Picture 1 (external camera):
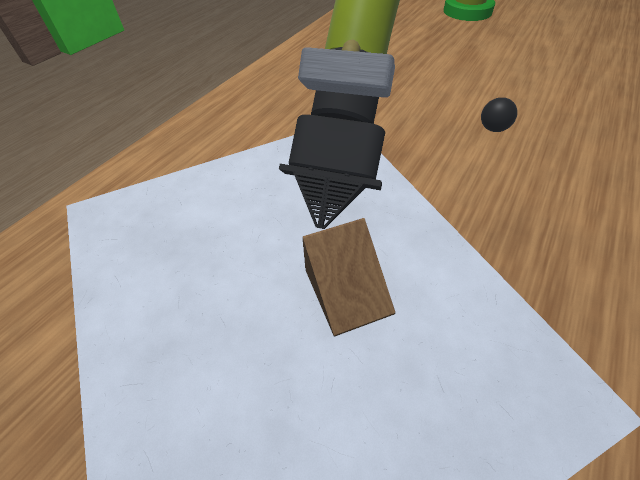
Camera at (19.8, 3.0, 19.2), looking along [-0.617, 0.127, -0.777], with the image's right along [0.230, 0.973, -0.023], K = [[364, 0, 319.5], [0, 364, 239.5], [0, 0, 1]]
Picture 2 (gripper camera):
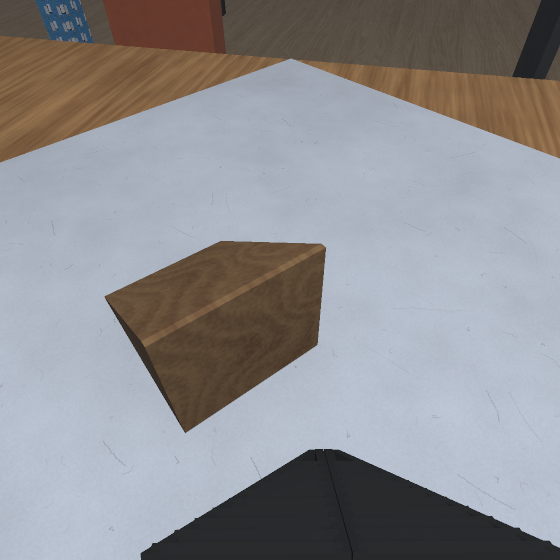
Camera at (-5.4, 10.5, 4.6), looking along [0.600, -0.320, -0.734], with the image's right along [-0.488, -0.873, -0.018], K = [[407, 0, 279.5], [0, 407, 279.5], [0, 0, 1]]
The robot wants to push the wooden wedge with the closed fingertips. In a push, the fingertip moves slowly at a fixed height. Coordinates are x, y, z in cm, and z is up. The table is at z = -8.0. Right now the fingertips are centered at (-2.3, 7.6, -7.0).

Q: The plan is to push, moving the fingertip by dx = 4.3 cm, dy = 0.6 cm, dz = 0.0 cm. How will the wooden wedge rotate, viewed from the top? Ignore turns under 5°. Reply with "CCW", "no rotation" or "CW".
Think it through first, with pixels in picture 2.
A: The push goes from (323, 456) to (237, 351).
In picture 2, it goes mostly up.
The center of mass is at (214, 311). Projected to the push's height, it's at (216, 322).
The push's line passes through the center of mass.
Pushing up, through the center of mass, slides it with almost no turn.
Answer: no rotation
